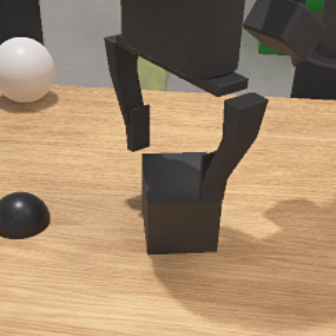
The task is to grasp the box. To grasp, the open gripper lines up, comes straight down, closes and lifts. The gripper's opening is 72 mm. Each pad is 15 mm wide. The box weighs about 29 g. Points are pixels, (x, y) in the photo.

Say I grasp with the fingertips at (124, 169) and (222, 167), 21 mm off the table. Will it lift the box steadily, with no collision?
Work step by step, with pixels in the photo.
Way in: clear.
Between the pads: nothing. They close 3 mm to the side of it.
Answer: No.
